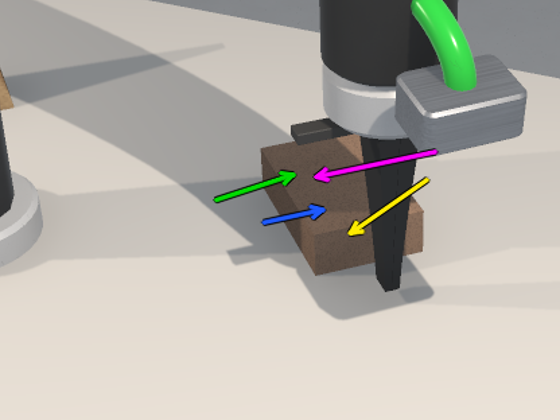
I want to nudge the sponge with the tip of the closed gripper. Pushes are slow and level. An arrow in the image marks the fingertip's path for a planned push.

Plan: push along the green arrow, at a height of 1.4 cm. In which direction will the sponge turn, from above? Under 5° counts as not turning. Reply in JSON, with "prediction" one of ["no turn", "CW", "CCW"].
{"prediction": "CW"}
